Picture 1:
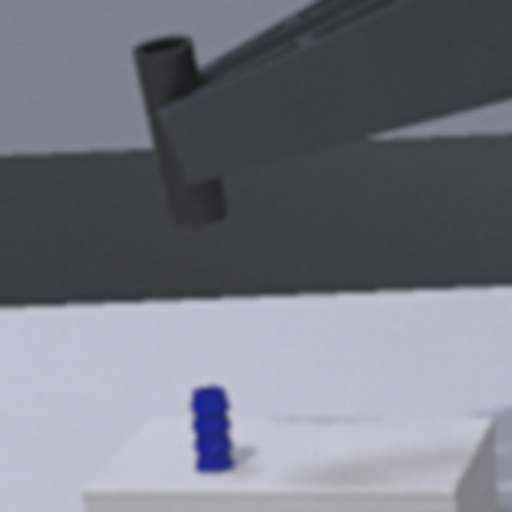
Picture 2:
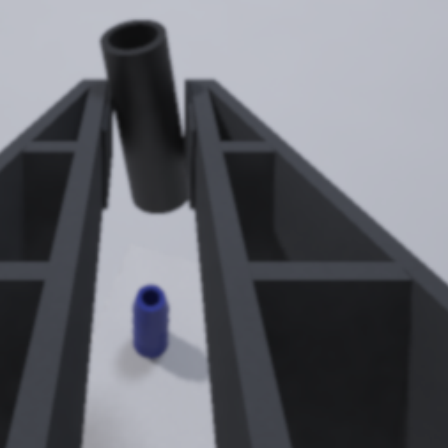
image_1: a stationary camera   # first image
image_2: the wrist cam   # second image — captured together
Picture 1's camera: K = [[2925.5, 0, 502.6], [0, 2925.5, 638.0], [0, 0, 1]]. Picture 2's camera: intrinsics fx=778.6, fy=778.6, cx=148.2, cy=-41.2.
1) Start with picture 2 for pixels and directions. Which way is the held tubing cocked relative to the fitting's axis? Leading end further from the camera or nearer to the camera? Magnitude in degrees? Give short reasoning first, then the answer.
If it were straight, the held tubing would be seen about 41° from end-on
It's seen about 49° from end-on
Its top leans 49 - 41 = 8° further from the camera, so its leading end points nearer to the camera
Answer: Nearer, 8°
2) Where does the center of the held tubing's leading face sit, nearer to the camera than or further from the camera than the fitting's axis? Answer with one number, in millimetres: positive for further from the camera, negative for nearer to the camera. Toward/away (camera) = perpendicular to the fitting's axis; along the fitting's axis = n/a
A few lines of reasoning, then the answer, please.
Picture 2: leading end at (162, 193), fitting at (150, 297)
Picture 1: leading end at (199, 217), fitting at (208, 389)
Let g be the gap along the axis, d the offset away from picture 2's camera, and s the offset to the right in picture 2
s ≈ 1.9 mm
In picture 2 it looks 16.4 mm out along the axis: 0.56 g + 0.83 d - 0.01 s = 16.4
In picture 1 it looks 30.1 mm out along the axis: 0.97 g - 0.01 d + 0.26 s = 30.1
Solving: g = 30.5 mm, d = -0.8 mm
Answer: -0.8
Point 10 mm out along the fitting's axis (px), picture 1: (204, 335)
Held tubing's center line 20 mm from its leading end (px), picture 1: (176, 110)
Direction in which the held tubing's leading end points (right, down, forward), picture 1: [0.15, 0.86, 0.50]
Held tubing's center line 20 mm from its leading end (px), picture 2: (144, 97)
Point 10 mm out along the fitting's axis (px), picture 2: (150, 265)
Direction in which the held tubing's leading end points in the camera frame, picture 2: [0.15, 0.90, 0.42]
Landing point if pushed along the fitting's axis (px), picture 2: (160, 301)
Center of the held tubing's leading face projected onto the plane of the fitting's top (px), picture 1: (213, 386)
